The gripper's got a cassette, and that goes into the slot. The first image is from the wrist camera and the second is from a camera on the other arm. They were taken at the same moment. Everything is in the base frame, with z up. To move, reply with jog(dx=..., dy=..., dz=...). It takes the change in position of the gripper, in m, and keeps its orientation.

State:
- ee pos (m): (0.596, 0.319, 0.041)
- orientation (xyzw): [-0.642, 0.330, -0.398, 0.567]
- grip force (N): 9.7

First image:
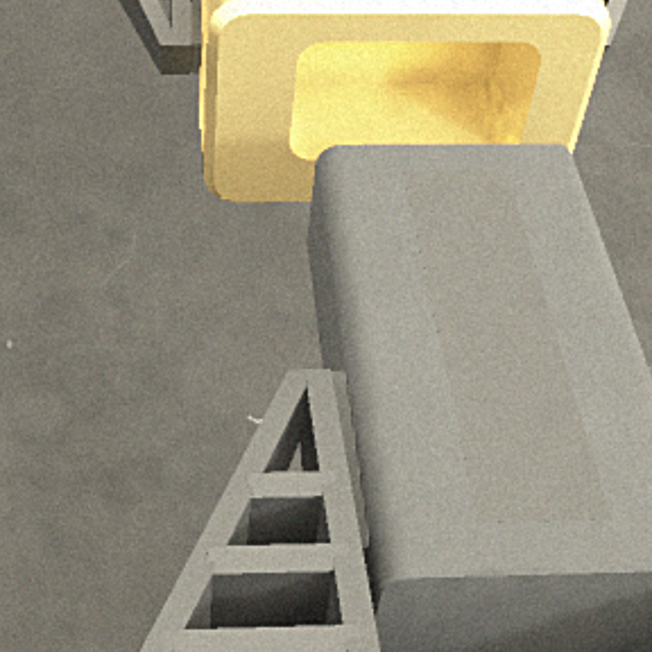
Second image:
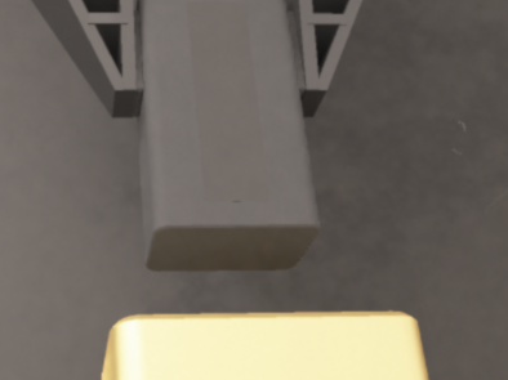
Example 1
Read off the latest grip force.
9.7 N
